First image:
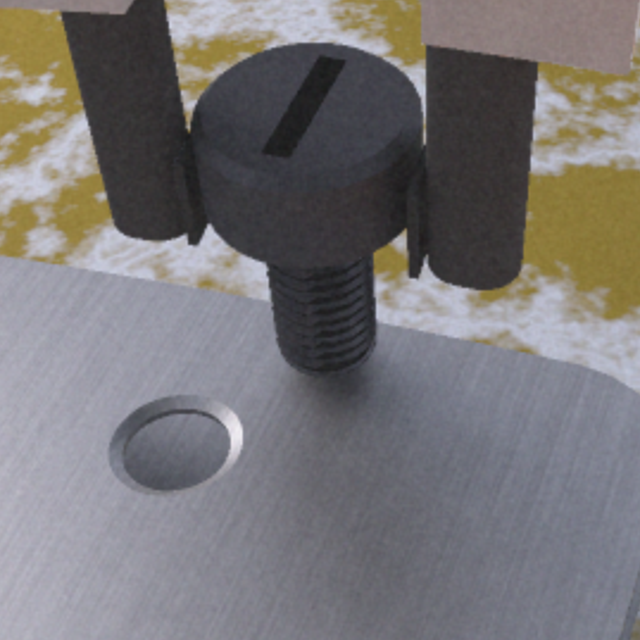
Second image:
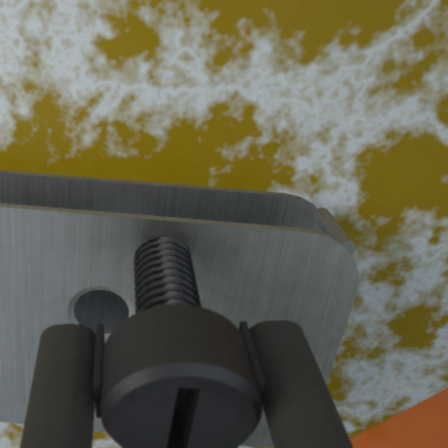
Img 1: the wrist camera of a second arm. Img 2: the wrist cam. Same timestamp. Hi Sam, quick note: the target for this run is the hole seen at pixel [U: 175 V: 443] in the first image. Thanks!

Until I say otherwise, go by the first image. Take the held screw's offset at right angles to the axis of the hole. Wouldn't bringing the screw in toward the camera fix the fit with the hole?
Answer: Yes
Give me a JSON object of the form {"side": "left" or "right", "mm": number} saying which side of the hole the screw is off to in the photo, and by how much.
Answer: {"side": "right", "mm": 26.0}
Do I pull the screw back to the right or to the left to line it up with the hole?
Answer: left
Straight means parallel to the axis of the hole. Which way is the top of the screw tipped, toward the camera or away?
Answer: toward
